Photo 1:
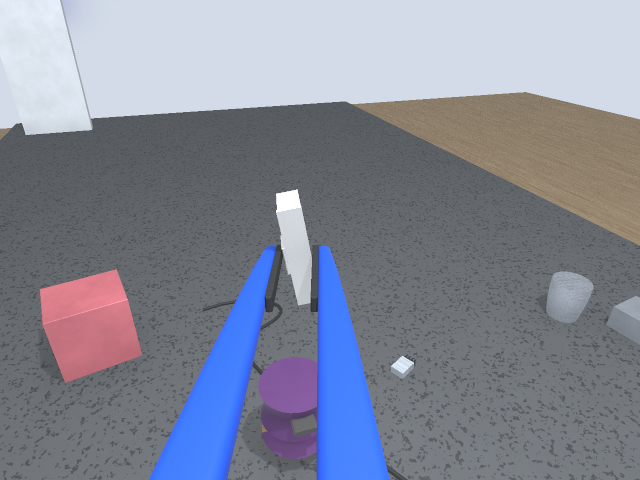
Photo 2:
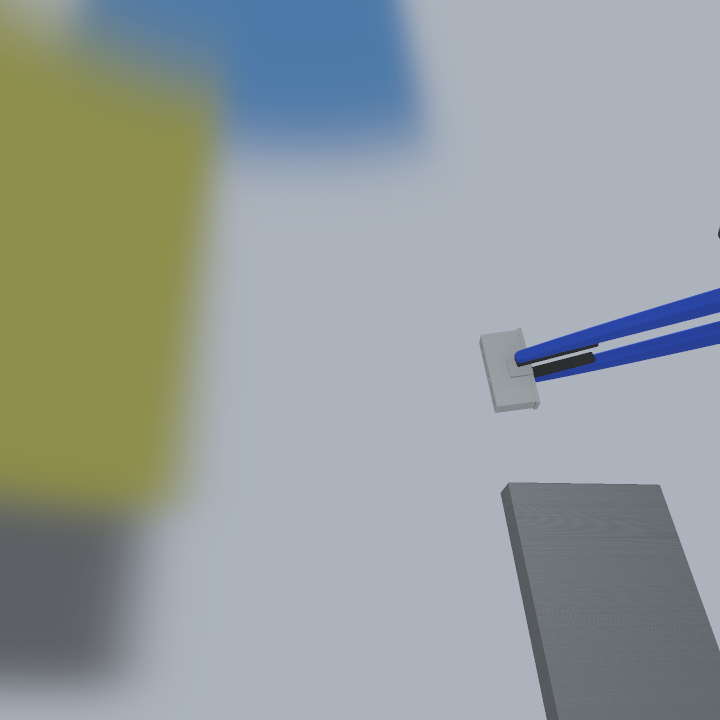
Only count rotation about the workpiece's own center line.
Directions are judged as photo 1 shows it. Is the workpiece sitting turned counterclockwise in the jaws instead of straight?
Yes
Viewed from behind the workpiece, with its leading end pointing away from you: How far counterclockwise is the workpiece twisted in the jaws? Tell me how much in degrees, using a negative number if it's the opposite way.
9.7
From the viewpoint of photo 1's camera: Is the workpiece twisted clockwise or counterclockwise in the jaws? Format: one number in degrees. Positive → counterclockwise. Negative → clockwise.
9.7
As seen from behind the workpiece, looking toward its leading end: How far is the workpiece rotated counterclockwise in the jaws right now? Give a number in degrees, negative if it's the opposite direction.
9.7
